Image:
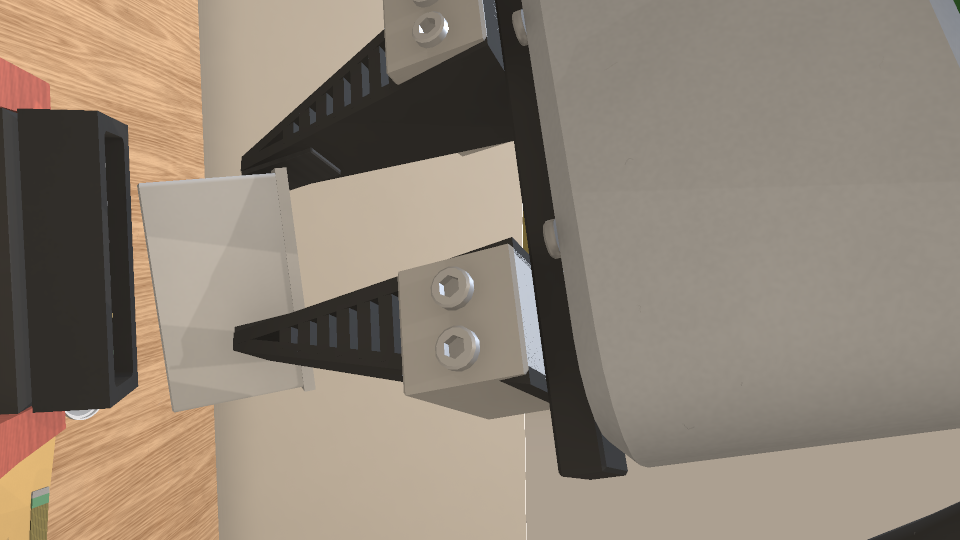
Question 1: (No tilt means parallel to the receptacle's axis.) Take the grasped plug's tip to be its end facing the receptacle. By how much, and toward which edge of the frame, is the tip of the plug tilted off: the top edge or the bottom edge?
7° toward the bottom edge
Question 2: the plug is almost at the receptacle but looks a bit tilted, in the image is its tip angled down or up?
its tip is angled down.
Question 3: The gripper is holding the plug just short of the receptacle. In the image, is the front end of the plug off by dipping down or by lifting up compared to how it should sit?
down
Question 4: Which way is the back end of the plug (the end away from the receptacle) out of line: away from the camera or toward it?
Away from the camera
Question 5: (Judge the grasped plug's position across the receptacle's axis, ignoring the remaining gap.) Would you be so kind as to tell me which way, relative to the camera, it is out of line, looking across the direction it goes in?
Away from the camera
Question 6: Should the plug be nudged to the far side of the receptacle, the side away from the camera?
No
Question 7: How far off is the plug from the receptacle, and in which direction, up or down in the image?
7 mm down
